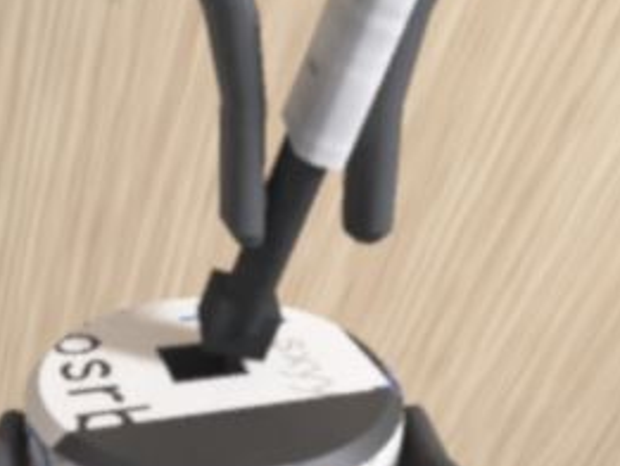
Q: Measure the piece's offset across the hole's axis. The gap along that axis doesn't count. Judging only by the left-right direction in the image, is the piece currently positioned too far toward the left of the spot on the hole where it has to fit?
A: No

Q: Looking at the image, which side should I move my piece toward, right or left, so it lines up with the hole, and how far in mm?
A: Left, 4.0 mm

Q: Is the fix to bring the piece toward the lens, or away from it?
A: Toward the lens, 1.4 mm.

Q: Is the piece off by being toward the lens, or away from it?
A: Away from the lens, 1.4 mm.

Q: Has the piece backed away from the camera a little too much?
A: Yes

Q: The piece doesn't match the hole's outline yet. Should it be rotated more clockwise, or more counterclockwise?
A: It should be rotated more counterclockwise.

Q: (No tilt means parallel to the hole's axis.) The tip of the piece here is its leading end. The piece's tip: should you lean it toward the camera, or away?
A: toward

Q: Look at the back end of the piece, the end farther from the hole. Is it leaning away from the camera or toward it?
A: Toward it

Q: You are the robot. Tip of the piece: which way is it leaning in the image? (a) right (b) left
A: b

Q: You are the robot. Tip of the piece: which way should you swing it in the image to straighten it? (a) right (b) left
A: a

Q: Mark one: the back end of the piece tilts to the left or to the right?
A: right
